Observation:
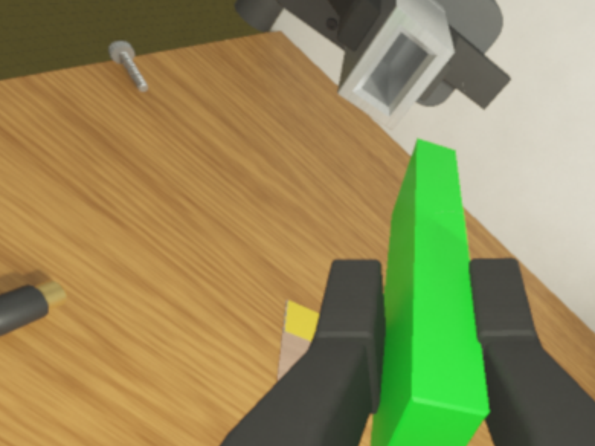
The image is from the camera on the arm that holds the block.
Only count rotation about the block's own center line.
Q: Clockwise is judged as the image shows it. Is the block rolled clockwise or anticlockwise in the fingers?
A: clockwise

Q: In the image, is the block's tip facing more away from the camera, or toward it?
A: away

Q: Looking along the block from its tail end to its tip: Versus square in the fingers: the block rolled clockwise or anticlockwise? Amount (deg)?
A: clockwise, 18.5°

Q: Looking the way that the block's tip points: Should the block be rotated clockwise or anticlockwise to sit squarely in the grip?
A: anticlockwise
